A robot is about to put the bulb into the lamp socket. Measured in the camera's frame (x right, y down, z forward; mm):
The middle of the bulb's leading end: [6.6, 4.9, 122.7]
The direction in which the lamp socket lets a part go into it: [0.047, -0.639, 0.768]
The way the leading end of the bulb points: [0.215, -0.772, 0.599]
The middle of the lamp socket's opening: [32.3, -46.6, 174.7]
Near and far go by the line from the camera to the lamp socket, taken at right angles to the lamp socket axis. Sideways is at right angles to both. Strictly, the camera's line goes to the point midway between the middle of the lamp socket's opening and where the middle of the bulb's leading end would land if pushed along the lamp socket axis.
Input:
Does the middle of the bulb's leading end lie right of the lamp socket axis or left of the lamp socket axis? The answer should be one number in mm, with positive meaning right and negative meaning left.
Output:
-22.9
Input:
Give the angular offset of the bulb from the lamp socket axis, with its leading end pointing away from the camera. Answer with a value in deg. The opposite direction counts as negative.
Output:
-11
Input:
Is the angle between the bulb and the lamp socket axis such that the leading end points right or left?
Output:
right
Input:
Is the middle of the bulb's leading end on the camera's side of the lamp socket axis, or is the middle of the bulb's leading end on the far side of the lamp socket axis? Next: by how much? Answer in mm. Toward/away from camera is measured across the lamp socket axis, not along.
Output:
far side, 2.6 mm
